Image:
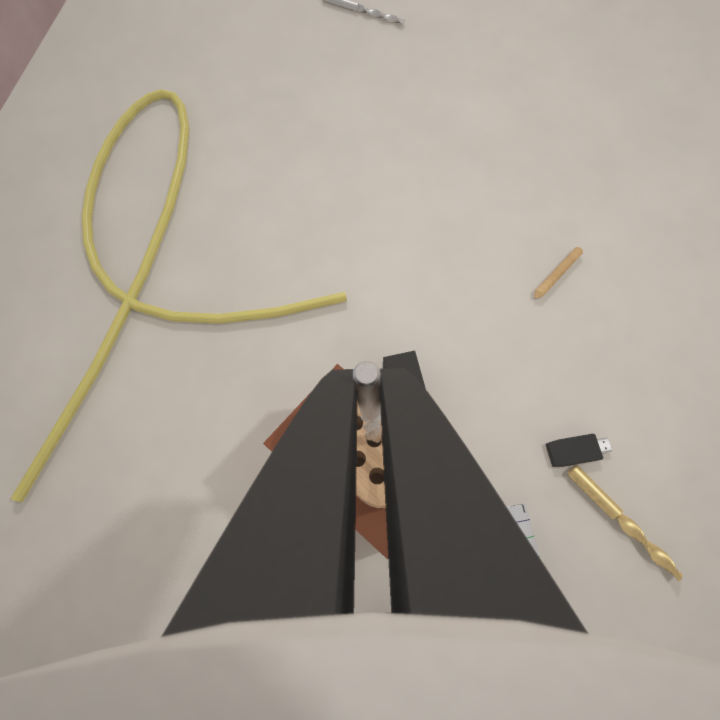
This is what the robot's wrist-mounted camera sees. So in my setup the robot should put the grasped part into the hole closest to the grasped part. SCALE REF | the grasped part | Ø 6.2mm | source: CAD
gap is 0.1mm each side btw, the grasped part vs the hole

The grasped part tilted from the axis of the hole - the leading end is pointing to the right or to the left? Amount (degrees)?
Right, 1°
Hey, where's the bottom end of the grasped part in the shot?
(373, 436)
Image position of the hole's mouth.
(374, 439)
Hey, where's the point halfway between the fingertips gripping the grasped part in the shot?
(368, 387)
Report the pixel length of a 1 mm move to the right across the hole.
2.6
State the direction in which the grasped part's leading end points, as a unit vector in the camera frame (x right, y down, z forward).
[0.05, 0.34, 0.94]
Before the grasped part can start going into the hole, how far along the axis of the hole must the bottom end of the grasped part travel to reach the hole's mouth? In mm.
Can't tell exactly from nearly end-on: about 0 to 9 mm. A look from the side would settle it.
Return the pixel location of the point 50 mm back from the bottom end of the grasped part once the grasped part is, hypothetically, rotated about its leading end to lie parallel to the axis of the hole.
(373, 403)
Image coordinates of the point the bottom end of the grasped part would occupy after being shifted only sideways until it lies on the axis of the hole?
(374, 437)
